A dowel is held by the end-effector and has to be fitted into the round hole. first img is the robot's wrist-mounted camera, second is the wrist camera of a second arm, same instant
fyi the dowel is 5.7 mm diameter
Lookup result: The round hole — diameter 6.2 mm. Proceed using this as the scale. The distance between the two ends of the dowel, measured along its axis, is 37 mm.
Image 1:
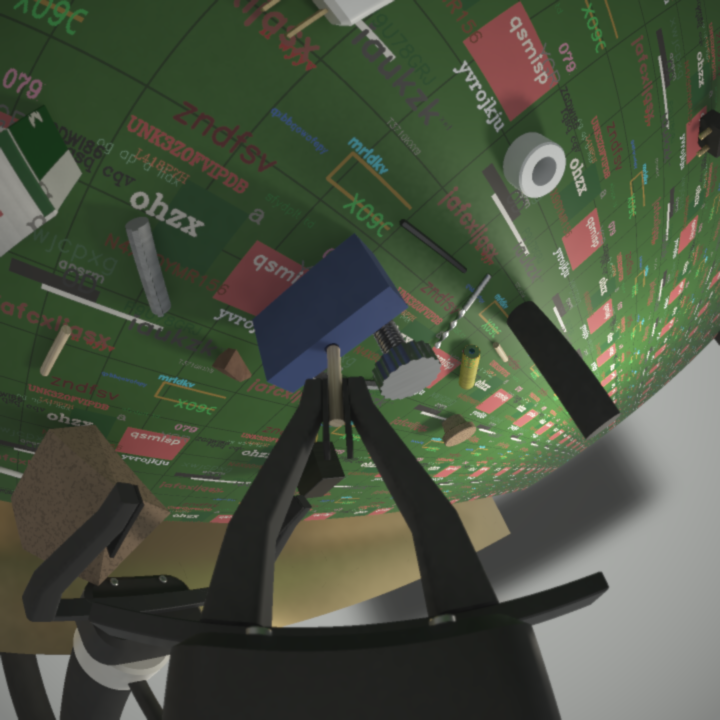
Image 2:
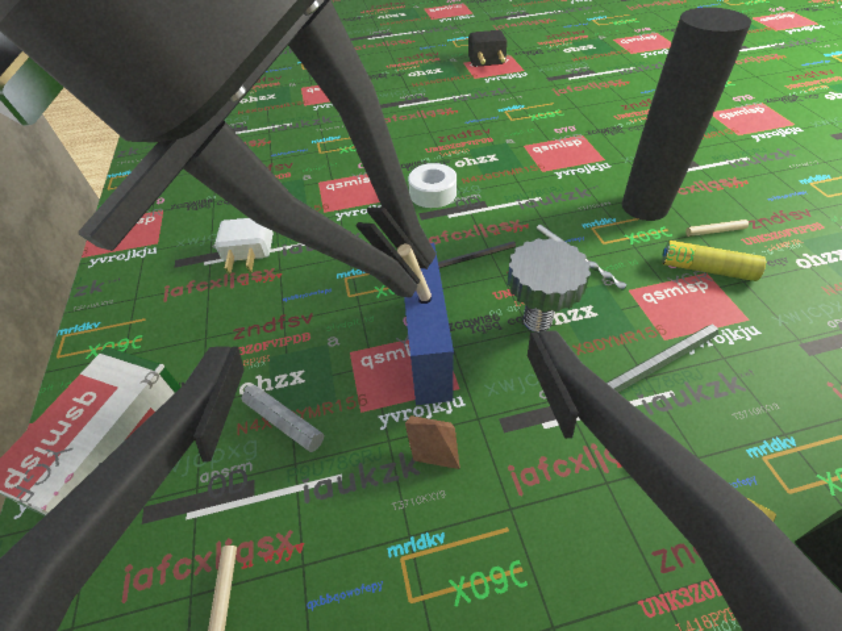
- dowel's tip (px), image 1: (333, 349)
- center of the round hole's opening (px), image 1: (331, 348)
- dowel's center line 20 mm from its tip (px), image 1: (335, 386)
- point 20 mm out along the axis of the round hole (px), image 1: (346, 384)
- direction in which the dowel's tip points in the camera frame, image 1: [-0.08, -0.76, 0.65]
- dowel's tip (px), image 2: (425, 295)
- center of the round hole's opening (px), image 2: (424, 298)
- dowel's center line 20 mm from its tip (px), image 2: (414, 272)
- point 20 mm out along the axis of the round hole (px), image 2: (422, 267)
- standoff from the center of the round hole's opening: 0.9 mm
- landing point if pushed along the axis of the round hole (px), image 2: (425, 297)
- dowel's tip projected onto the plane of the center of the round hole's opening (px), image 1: (332, 348)

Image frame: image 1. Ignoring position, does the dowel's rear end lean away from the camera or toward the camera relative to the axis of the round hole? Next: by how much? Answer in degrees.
6.6° toward

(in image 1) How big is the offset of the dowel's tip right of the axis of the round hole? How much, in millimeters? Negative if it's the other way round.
0.7

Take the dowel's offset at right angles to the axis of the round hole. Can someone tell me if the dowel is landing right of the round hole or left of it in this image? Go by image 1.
It's landing right of it.

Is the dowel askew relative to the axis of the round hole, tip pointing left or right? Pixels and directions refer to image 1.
right

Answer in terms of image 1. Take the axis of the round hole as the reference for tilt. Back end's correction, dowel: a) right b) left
a
